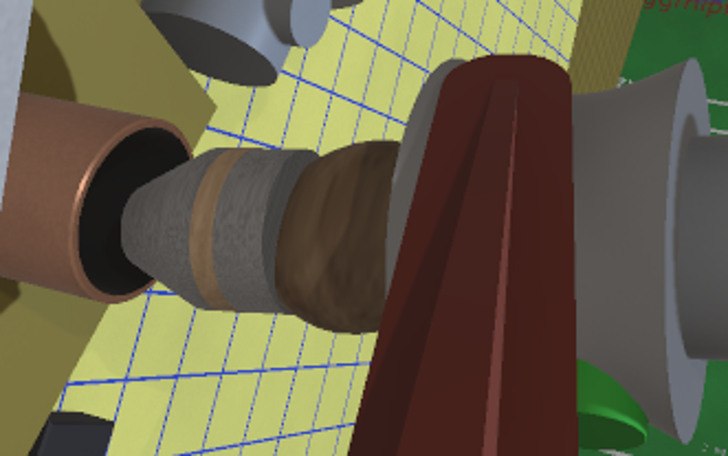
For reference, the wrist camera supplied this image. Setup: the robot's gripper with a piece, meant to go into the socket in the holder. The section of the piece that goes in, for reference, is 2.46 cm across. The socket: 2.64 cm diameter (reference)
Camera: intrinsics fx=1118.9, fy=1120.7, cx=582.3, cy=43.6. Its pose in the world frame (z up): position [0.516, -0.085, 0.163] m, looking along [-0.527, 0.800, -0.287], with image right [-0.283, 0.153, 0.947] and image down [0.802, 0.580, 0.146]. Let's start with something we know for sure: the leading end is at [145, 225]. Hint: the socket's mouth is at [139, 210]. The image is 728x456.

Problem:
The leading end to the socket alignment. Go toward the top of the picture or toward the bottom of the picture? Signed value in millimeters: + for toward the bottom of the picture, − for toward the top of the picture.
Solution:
-1.9
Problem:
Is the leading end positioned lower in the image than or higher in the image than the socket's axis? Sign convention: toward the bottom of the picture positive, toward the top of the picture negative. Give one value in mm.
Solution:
1.9
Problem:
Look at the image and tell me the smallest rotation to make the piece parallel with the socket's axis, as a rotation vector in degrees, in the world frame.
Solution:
[-2, 9, 0]
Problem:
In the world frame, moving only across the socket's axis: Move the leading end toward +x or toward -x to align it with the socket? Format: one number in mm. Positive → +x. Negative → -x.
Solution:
-1.6
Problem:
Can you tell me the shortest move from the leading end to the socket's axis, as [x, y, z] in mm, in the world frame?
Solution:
[-1.6, -1.4, 0.0]
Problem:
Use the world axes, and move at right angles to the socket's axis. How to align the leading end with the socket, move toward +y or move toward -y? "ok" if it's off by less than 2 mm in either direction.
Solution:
ok
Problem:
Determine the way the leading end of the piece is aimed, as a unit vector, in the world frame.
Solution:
[0.16, 0.03, -0.99]
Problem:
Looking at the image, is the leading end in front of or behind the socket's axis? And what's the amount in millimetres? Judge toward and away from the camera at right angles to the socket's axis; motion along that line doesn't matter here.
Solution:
Behind, 0.8 mm
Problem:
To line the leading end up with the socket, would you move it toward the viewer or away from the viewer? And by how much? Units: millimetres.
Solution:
Toward, 0.8 mm
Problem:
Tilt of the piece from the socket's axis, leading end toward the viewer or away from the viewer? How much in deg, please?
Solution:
Toward, 1°
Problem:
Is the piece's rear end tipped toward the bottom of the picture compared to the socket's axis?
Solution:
No
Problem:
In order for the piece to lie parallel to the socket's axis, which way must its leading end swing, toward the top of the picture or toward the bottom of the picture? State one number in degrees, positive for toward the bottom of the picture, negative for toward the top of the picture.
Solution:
-9
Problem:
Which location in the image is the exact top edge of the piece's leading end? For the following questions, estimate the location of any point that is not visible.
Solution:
[151, 185]
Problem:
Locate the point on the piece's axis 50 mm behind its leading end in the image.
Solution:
[449, 236]
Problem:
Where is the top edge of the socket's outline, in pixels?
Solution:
[165, 129]
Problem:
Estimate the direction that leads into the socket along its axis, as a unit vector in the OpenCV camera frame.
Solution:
[-0.95, -0.15, 0.29]
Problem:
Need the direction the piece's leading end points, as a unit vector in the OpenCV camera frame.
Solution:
[-0.97, 0.00, 0.22]
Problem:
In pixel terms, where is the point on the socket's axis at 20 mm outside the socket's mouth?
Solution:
[250, 235]
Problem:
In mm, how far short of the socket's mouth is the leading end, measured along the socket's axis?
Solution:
1.2 mm
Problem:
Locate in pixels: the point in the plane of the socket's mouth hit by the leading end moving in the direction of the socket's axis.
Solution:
[139, 223]
